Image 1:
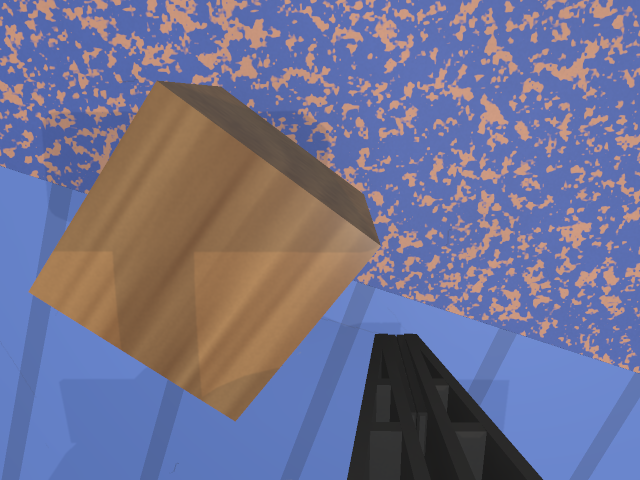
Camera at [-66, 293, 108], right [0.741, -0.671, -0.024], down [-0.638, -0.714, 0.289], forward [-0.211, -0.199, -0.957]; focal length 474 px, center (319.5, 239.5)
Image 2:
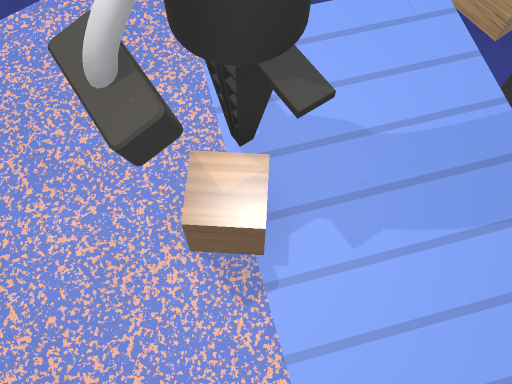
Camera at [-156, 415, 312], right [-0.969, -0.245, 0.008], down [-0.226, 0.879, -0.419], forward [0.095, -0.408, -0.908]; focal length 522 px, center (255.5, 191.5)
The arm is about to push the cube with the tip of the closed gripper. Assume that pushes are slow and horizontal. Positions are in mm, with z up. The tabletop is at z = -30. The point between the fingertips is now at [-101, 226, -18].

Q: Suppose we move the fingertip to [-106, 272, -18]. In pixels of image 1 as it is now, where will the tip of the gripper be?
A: [276, 254]

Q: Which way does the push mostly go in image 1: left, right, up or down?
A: left

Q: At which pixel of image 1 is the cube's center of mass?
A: [227, 234]

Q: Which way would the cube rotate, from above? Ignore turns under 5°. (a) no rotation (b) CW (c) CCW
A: a

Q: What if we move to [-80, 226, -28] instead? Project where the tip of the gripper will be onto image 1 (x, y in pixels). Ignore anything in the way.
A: [442, 296]
